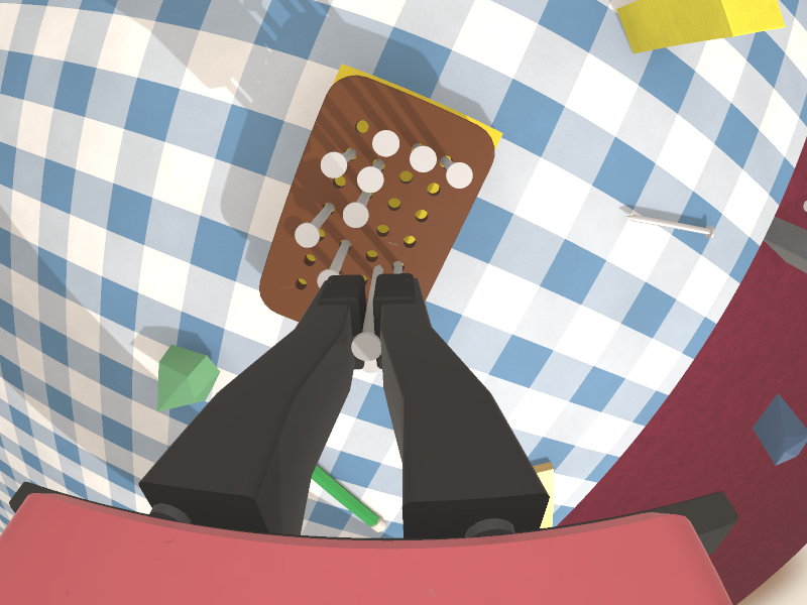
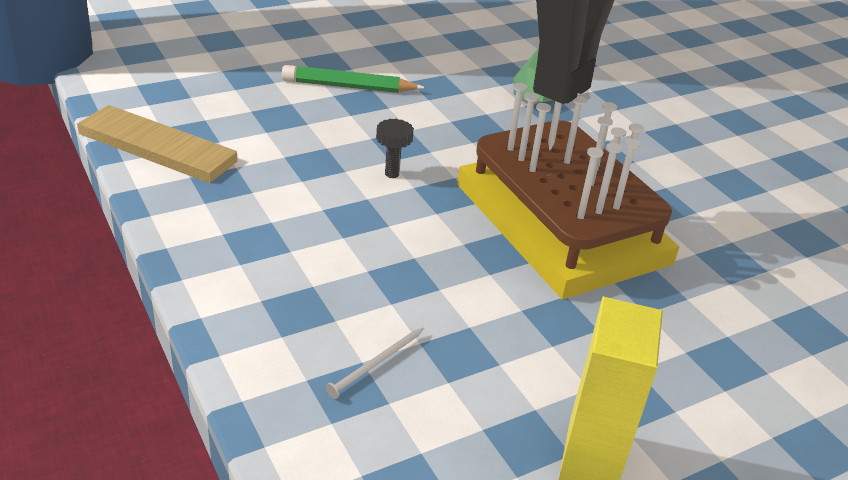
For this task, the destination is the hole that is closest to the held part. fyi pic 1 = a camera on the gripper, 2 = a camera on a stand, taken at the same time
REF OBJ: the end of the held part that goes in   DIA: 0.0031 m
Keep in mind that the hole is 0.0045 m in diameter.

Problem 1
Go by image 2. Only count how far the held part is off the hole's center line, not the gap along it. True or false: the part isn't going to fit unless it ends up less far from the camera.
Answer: False
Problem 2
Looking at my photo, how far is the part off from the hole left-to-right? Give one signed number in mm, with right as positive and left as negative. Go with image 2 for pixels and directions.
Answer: -1.4 mm
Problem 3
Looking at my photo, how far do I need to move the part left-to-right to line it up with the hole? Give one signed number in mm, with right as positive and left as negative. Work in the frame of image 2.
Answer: +1.4 mm
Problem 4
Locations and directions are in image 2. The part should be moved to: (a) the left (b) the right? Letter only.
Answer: b
